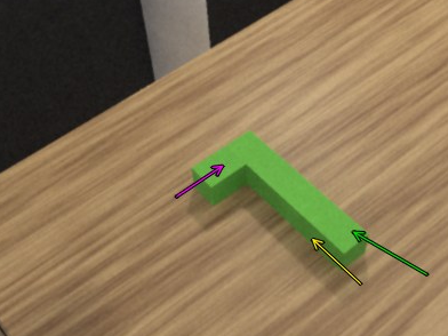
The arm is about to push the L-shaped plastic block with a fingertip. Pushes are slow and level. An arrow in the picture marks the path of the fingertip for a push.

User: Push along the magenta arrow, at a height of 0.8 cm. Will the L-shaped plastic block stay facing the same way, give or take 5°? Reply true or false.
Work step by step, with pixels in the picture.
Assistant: The push goes from [176, 196] to [222, 166].
In the picture, it goes mostly right.
The center of mass is at [277, 192].
The push's line passes above the center of mass.
Pushing right, above the center of mass, turns it clockwise.
Answer: false
